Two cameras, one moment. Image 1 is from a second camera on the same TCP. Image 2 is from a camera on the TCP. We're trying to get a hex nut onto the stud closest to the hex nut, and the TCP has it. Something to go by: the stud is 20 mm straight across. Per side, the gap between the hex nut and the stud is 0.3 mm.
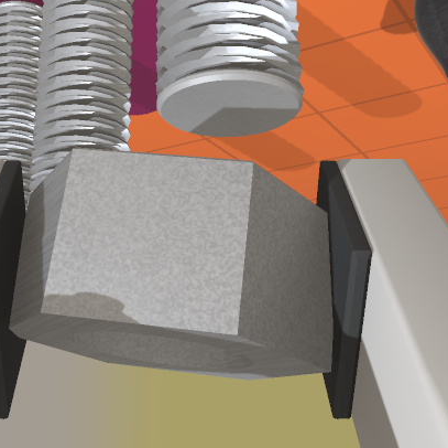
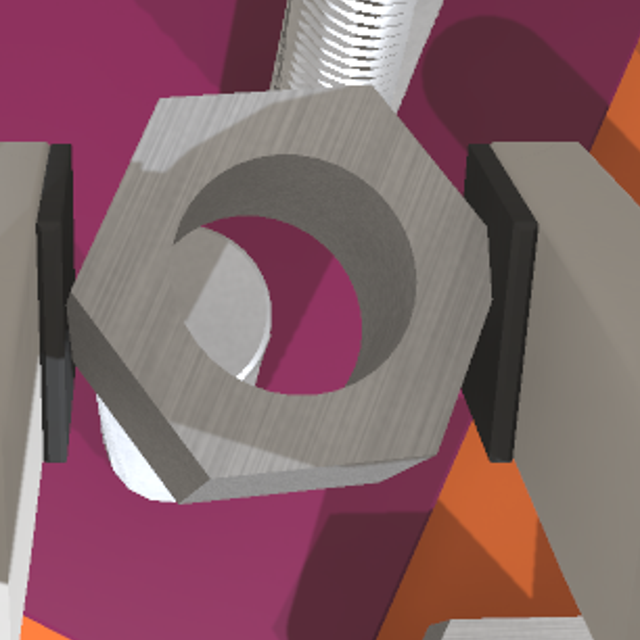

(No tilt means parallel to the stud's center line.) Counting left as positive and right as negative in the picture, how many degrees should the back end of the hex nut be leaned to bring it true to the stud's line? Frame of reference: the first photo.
-7°
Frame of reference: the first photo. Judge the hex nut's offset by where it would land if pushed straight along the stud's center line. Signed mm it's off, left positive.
6.5 mm
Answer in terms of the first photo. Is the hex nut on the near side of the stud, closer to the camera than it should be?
Yes
